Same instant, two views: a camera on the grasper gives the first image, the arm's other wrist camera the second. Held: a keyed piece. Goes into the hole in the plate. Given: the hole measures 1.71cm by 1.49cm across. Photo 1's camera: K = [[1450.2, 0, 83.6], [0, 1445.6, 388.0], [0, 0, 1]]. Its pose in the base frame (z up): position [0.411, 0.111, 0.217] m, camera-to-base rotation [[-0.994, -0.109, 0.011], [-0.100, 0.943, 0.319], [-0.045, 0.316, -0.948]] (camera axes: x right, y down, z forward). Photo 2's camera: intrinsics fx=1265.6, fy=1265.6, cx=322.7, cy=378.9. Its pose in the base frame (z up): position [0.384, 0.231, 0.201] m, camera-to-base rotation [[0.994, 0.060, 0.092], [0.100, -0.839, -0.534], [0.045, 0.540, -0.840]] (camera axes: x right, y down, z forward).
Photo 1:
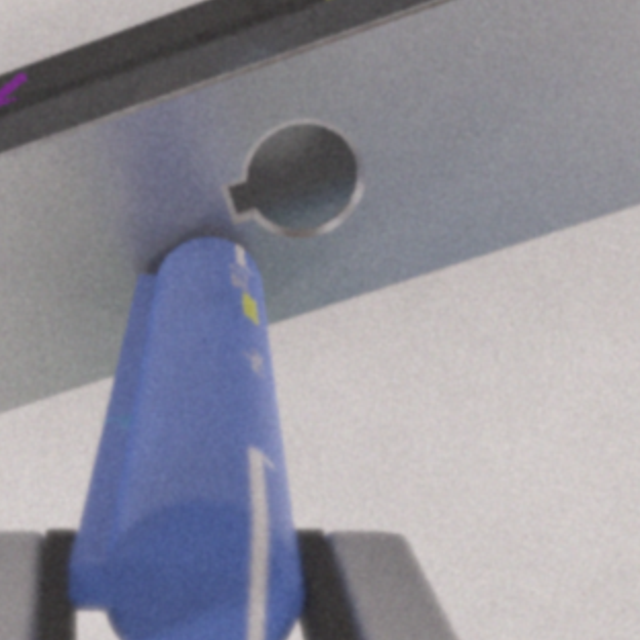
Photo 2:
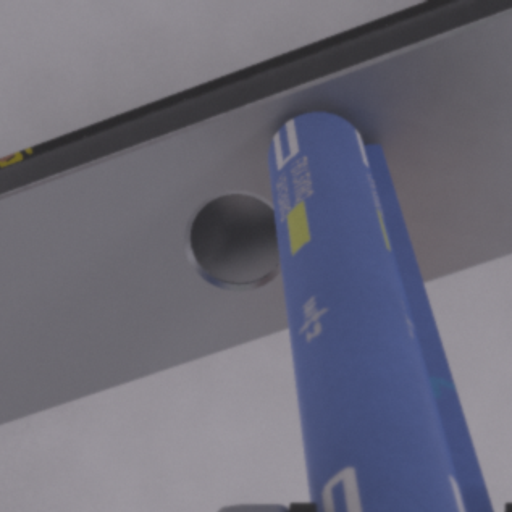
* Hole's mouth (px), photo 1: (303, 179)
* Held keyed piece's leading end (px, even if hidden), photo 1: (208, 287)
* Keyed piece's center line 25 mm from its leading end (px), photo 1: (207, 335)
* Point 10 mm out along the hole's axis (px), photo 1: (313, 203)
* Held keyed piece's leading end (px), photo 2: (316, 155)
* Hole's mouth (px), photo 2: (237, 241)
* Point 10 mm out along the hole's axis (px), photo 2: (233, 264)
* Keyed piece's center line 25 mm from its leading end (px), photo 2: (331, 233)
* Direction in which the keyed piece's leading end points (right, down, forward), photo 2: [-0.09, -0.56, 0.83]
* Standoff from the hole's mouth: 2.7 mm
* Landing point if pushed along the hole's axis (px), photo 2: (316, 150)
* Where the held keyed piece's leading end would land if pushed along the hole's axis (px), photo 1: (207, 280)
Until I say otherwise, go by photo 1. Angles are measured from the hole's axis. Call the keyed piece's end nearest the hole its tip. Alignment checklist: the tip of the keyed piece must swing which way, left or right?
left
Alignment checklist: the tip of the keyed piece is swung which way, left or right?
right
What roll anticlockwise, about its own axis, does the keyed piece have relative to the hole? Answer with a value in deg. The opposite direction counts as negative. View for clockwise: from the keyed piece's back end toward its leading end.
-19.9
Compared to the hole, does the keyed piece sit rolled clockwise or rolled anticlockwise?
Clockwise
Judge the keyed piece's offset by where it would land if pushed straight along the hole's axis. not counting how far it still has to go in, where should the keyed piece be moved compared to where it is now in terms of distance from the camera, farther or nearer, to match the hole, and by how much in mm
nearer, 9.5 mm
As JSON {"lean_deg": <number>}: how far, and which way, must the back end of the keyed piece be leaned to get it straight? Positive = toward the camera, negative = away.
{"lean_deg": -9.5}
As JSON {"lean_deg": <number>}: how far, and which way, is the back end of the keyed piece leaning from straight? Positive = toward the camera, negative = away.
{"lean_deg": 9.5}
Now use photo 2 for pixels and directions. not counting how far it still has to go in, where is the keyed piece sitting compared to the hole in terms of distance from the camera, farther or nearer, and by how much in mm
nearer, 15.7 mm
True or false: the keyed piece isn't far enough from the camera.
True
